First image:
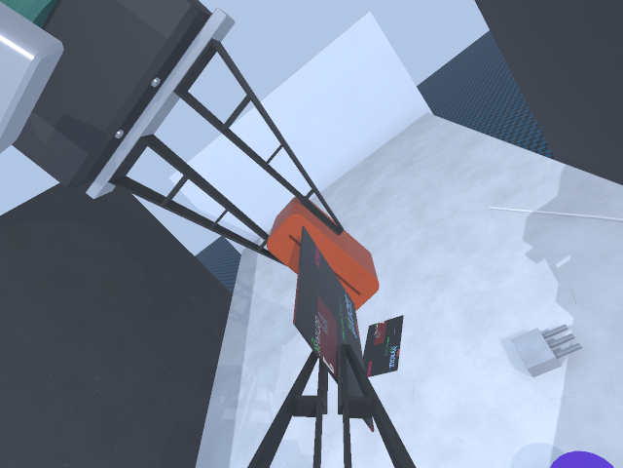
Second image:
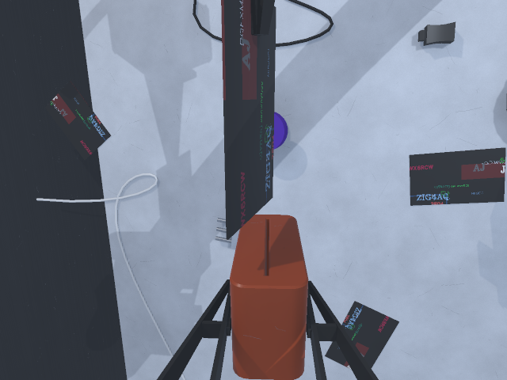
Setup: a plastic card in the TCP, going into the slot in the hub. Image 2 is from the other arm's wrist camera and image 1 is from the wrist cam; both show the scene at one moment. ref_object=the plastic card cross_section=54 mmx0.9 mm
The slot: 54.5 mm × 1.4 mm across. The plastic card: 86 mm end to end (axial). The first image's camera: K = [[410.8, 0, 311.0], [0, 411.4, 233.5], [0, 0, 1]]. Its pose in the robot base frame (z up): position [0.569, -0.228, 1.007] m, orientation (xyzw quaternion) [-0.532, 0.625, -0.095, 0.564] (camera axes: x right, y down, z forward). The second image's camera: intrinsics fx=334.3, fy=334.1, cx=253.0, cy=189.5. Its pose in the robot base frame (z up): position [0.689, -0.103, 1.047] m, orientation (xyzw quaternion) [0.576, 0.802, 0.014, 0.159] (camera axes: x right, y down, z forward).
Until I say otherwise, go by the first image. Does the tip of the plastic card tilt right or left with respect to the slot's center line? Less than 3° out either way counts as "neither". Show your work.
Tip at (329, 266)
50 mm back along its center line: (332, 320)
If it were straight, that would be at (330, 317)
The difference has a component of 2.0 px right
At about 2.39 px/mm, that's 2.0 / 2.39 = 0.8 mm
Its rear end leans asin(0.8 / 50) = 1° that way, so its tip points left
Final answer: neither

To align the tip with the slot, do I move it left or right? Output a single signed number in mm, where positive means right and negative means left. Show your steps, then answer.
Tip at (329, 266), slot at (325, 266)
Gap along the axis ≈ 13.7 mm
Pushed straight in, it lands at (329, 256)
Its miss has a component of 3.8 px right
Scale that way ≈ 1.77 px/mm
Offset = 3.8 / 1.77 = 2.1 mm
Final answer: -2.1

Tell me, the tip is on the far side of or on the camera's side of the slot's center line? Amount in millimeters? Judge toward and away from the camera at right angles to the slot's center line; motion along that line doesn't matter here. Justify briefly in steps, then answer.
The first image: tip at (329, 266), slot at (325, 266)
The second image: tip at (253, 215), slot at (267, 241)
Let g be the gap along the axis, d the offset away from the first image's camera, and s the offset to the right in the first image
s ≈ 2.2 mm
In the first image it looks 0.0 mm out along the axis: 0.42 g + 0.91 d - 0.01 s = 0.0
In the second image it looks 11.1 mm out along the axis: 0.9 g + 0.3 d + 0.33 s = 11.1
Solving: g = 13.6 mm, d = -6.3 mm
Final answer: 6.3 mm to the camera's side

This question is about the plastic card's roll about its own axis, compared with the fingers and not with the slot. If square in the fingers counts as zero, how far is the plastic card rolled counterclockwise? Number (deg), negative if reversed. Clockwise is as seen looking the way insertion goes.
30

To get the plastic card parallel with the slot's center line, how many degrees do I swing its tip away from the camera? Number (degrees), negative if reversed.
2

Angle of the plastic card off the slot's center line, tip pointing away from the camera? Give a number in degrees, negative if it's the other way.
-2

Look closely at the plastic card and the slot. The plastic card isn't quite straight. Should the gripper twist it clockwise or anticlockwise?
anticlockwise

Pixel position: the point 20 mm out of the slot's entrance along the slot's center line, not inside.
(325, 282)

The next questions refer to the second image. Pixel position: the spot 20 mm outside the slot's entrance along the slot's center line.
(267, 199)

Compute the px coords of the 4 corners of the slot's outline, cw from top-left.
(266, 219), (269, 219), (269, 273), (265, 273)

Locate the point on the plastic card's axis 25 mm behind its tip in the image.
(253, 157)

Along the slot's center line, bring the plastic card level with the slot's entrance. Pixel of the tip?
(253, 244)

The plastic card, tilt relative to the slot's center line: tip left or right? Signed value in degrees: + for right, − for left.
-1
